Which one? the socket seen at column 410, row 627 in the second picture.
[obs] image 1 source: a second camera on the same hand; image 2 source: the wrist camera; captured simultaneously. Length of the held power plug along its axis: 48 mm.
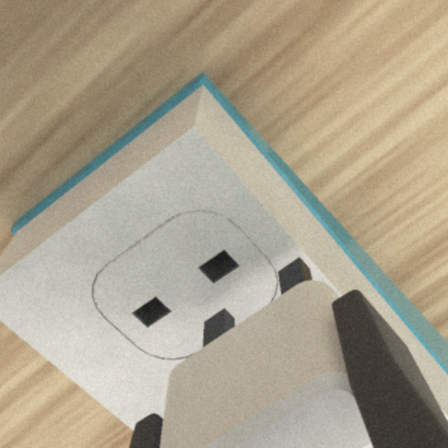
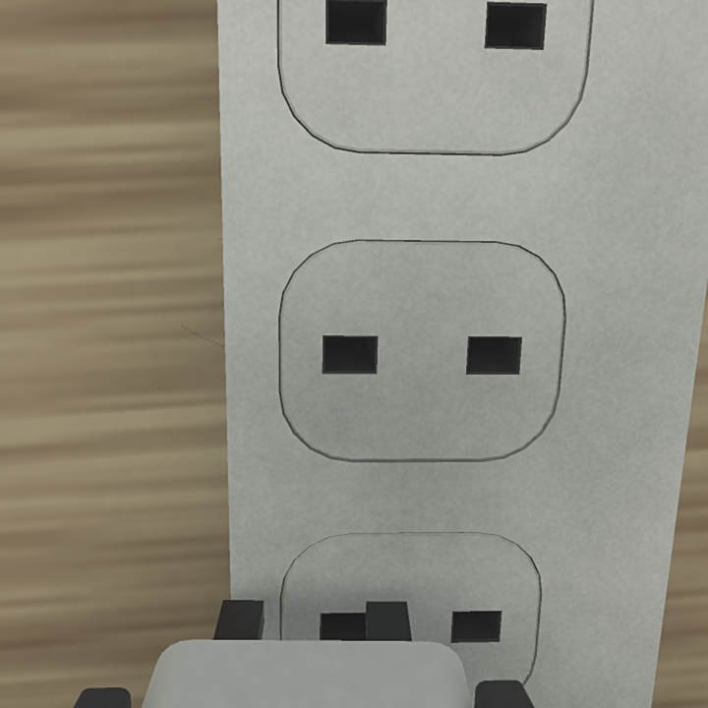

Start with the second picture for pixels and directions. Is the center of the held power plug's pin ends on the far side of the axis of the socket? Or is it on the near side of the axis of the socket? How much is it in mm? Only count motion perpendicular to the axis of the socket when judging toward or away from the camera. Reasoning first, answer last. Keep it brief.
The second picture: tip at (315, 610), socket at (410, 627)
The first picture: tip at (255, 294), socket at (184, 289)
Let g be the gap along the axis, d the offset away from the second picture's camera, and s the offset to the right in the second picture
s ≈ -15.0 mm
In the second picture it looks -5.4 mm out along the axis: 0.56 g + 0.83 d + 0.08 s = -5.4
In the first picture it looks -1.3 mm out along the axis: 0.59 g - 0.46 d + 0.66 s = -1.3
Solving: g = 7.0 mm, d = -9.8 mm
Final answer: near side, 9.8 mm
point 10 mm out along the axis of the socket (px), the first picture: (180, 315)
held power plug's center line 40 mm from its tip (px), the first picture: (267, 427)
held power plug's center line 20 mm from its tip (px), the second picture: (310, 693)
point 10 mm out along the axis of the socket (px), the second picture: (418, 664)
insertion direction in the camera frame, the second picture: [-0.06, -0.27, 0.96]
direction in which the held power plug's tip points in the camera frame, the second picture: [-0.02, -0.27, 0.96]
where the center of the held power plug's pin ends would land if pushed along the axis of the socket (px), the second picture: (314, 586)
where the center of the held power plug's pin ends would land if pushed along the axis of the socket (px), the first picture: (255, 277)
